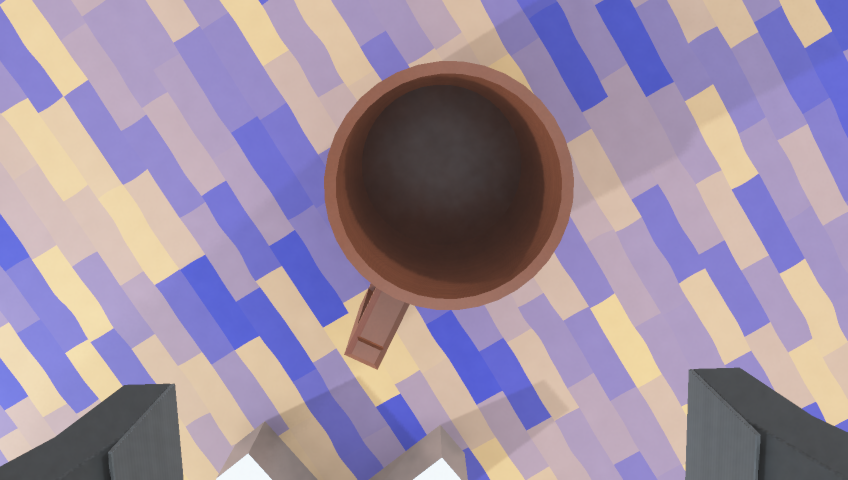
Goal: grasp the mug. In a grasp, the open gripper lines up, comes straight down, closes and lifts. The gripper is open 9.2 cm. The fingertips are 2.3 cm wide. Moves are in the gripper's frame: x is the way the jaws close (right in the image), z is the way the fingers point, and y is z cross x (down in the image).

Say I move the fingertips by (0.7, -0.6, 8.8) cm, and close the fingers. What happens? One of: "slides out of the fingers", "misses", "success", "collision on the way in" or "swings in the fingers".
misses

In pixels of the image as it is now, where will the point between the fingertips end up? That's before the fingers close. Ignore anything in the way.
(451, 290)

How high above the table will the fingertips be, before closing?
10.1 cm
